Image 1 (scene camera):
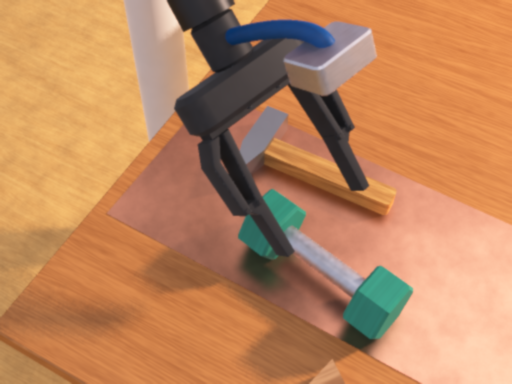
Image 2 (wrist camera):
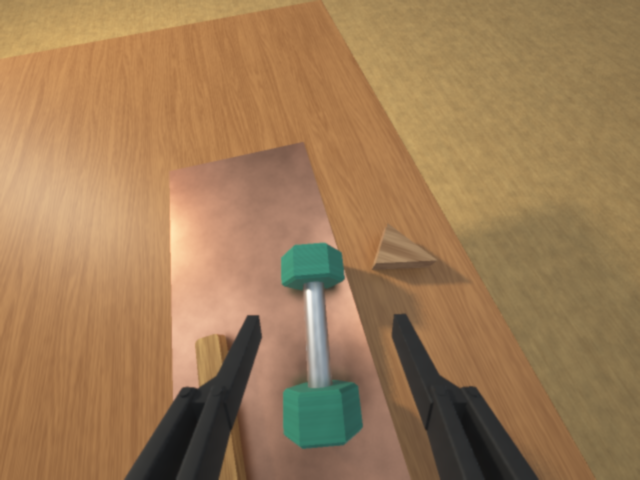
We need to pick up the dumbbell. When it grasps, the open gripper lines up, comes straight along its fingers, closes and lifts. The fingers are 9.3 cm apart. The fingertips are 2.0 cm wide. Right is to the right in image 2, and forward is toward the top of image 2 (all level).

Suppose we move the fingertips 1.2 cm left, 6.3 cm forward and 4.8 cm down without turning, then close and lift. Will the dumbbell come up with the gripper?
No.
